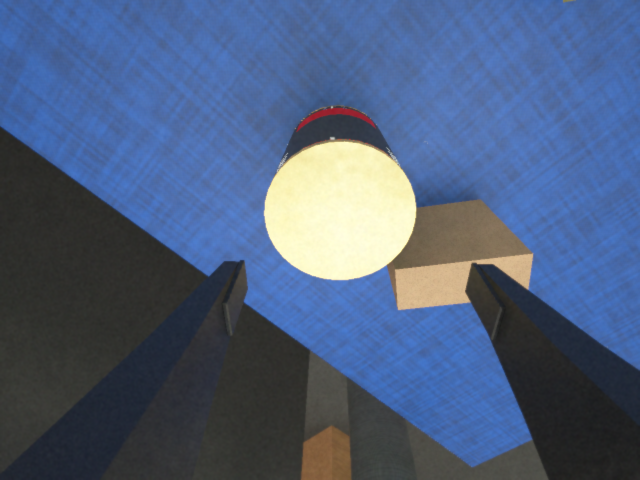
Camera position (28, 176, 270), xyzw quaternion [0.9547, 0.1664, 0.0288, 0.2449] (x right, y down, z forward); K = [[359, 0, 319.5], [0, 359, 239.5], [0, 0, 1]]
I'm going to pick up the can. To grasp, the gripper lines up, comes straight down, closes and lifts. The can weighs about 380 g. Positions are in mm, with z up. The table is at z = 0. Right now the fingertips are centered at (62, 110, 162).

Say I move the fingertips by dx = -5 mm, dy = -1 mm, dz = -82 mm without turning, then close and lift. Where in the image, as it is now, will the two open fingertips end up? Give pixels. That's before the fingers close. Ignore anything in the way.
(267, 192) and (410, 192)

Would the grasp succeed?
Yes.

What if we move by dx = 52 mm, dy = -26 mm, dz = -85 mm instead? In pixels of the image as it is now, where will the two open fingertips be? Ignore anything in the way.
(345, 254) and (474, 256)

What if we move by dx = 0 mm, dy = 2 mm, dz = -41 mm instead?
(265, 222) and (439, 223)

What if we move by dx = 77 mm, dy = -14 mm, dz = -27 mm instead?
(407, 311) and (577, 313)

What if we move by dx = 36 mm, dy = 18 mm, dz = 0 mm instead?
(357, 265) and (585, 268)
